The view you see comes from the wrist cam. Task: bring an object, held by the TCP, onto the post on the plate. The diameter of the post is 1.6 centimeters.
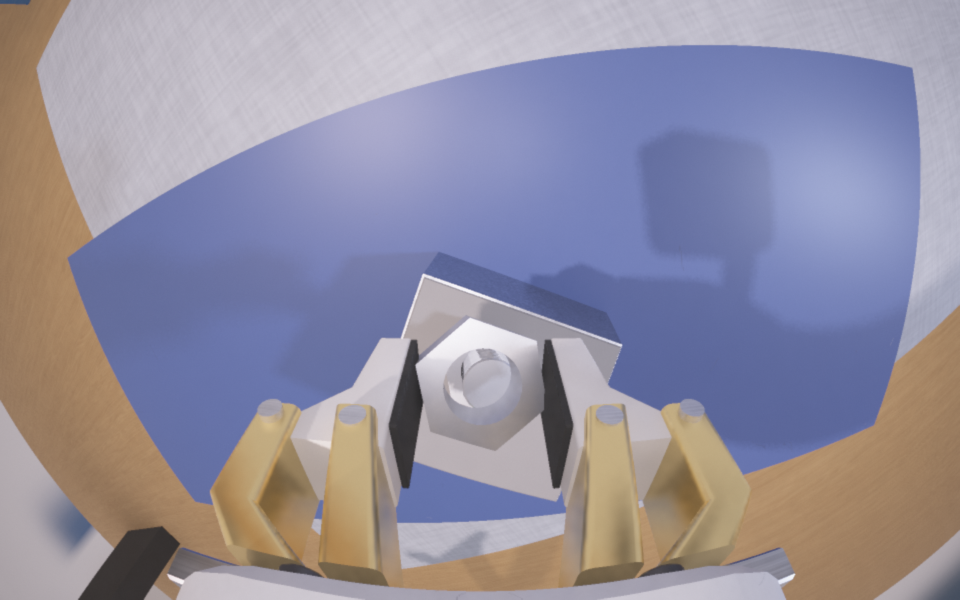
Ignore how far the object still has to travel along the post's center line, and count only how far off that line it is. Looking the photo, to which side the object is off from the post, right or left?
Left
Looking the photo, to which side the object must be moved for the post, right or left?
Right
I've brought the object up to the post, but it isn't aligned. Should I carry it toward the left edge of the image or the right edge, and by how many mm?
The right edge, 4.1 mm
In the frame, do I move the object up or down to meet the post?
down
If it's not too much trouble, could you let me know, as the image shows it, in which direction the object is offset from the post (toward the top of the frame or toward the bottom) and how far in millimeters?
Toward the top of the frame, 5.3 mm
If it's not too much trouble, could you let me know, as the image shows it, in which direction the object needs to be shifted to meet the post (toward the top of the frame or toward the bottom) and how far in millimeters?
Toward the bottom of the frame, 5.3 mm
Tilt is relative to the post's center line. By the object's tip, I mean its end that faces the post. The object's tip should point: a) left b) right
b
